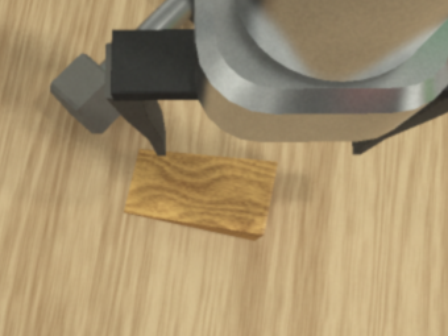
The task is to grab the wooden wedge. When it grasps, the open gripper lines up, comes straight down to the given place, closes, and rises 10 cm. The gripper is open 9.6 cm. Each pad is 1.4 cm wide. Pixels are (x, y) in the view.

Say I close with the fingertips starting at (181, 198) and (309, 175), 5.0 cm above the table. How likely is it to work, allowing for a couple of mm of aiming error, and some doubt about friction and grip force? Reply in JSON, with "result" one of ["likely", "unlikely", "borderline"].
{"result": "unlikely"}
